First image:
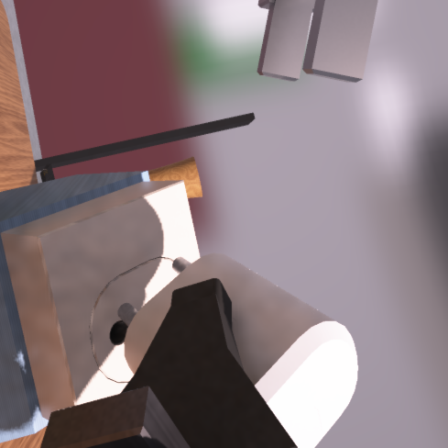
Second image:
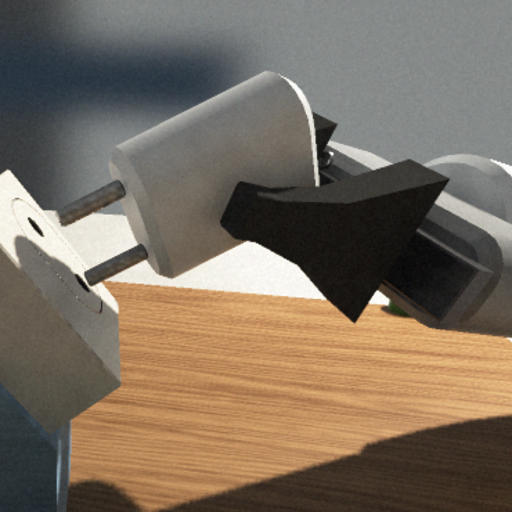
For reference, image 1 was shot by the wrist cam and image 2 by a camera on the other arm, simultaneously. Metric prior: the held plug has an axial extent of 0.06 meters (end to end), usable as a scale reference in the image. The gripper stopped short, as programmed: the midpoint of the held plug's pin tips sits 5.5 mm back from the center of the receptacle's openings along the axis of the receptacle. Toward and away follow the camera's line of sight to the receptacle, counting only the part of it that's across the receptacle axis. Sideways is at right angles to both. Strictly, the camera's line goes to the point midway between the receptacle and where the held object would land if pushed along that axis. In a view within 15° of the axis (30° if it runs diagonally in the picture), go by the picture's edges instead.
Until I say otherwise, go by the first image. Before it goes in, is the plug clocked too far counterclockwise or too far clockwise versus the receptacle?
counterclockwise
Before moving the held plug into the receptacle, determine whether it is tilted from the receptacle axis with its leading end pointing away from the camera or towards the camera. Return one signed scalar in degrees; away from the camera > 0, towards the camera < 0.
4.9
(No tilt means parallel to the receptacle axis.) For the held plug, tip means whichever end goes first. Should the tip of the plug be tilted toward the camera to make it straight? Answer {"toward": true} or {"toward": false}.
{"toward": true}
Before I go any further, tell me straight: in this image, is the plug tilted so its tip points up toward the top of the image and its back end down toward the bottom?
Yes
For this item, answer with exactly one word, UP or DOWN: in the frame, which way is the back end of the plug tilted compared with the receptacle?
DOWN
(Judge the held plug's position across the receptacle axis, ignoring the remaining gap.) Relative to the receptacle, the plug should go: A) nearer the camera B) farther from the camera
B
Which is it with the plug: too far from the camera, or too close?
Too close to the camera, 5 mm.
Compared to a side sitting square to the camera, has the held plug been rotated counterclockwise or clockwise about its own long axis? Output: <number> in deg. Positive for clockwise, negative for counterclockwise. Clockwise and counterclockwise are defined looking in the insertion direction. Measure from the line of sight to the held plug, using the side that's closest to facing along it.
14.7
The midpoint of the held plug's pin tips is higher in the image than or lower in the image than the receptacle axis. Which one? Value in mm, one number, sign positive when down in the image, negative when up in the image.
-8
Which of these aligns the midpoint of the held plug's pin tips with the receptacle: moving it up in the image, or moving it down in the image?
down
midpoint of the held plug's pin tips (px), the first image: (151, 286)
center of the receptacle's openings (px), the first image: (145, 317)
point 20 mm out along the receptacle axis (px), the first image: (194, 328)
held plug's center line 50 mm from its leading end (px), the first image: (267, 383)
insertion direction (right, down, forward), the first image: [-0.71, 0.12, 0.69]
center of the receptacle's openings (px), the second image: (59, 255)
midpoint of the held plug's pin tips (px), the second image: (72, 251)
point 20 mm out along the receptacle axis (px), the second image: (120, 207)
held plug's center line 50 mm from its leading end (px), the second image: (256, 159)
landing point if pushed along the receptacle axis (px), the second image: (55, 264)
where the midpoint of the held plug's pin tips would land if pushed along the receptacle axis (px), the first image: (139, 283)
